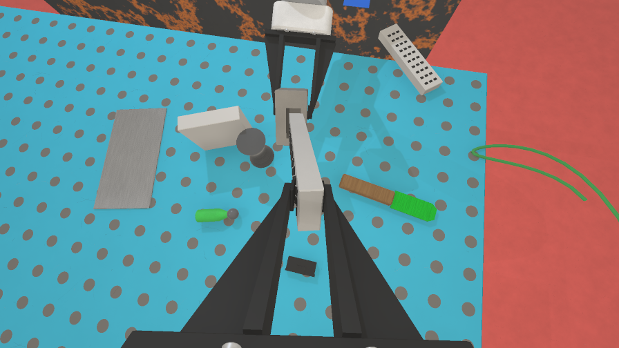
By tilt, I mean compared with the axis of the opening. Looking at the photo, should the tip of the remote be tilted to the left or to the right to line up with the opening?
To the right.
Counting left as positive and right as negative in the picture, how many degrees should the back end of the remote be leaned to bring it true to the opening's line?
7°
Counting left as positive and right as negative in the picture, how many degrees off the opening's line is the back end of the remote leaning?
-7°
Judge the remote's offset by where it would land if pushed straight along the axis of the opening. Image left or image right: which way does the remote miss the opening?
Image right
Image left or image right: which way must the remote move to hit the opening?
Image left
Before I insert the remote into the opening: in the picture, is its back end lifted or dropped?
Dropped
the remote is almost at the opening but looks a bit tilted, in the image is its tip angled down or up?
its tip is angled up.
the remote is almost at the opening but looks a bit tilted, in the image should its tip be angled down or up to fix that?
its tip should be angled down.
